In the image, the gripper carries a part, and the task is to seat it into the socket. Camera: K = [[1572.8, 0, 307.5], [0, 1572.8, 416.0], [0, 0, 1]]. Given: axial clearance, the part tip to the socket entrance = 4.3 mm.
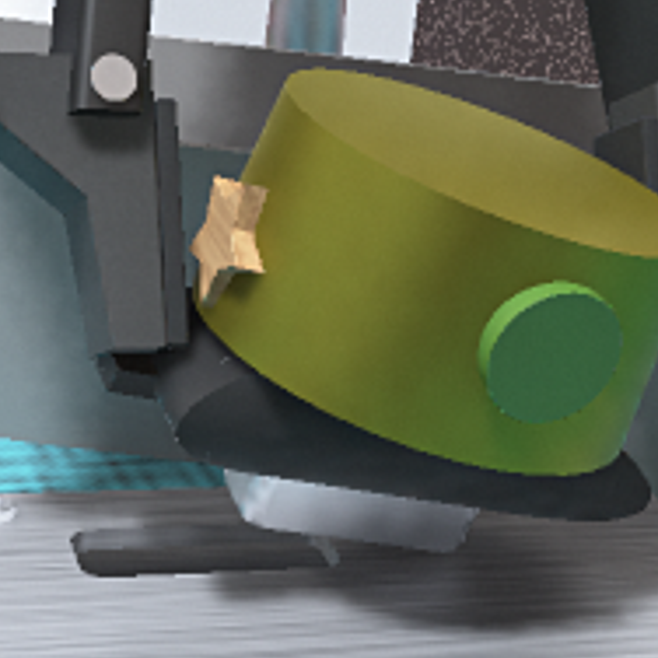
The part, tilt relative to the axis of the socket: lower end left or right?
Left
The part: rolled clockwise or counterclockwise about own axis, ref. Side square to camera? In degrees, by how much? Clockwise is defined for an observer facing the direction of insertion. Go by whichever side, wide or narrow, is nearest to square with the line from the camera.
Counterclockwise, 31 deg
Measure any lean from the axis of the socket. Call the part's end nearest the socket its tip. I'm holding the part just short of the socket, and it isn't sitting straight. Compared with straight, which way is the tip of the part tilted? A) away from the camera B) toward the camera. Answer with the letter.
A
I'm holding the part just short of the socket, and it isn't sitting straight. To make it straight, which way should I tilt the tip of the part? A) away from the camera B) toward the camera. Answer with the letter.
B
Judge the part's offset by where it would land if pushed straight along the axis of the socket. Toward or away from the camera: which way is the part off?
Away from the camera
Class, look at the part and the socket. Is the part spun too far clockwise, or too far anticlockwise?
anticlockwise
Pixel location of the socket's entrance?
(206,548)
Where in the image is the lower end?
(342,515)
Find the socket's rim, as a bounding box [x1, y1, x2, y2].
[72, 522, 336, 577]
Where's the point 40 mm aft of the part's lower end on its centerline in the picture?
(477,202)
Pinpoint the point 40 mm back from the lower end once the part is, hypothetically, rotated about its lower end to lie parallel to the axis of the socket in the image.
(384,175)
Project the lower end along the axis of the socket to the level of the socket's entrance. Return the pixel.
(337,548)
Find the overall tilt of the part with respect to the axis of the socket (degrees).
15 deg
